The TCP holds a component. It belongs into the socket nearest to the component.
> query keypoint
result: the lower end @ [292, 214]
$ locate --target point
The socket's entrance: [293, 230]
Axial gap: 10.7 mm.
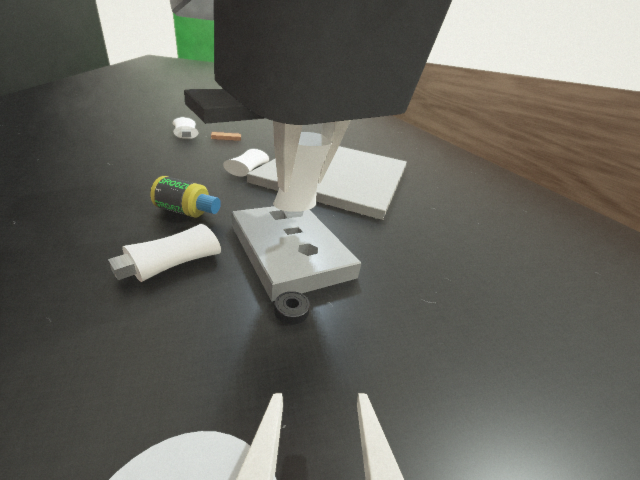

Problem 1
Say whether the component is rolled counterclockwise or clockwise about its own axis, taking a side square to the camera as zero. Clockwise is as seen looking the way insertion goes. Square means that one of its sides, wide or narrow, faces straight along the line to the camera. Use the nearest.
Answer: Counterclockwise
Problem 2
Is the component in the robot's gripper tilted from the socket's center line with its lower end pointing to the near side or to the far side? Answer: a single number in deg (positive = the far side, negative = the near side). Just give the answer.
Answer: 10.3
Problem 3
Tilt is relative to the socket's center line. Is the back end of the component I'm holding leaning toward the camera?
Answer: Yes.
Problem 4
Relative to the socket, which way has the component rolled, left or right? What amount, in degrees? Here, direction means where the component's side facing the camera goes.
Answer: Unclear from this view: somewhere between 12.0 deg left and 16.0 deg right. A closer look or another angle would help.
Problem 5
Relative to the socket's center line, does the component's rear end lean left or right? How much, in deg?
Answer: Right, 5.7 deg
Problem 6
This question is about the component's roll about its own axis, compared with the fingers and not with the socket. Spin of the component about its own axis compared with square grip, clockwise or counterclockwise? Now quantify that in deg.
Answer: Hard to tell from this view: somewhere between 30.0 deg clockwise and 1.0 deg clockwise. A closer look or another angle would help.
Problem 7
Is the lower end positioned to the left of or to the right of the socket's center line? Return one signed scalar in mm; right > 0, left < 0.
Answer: -1
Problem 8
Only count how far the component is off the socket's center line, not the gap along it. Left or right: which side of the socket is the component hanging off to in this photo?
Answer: left
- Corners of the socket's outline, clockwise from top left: [283, 229], [298, 226], [302, 232], [287, 234]
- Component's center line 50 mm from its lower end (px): [308, 142]
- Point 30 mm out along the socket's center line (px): [296, 188]
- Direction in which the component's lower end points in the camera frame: [-0.23, 0.71, 0.66]
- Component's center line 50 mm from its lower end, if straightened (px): [299, 134]
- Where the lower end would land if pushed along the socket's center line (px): [291, 228]
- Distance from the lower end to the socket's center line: 3 mm
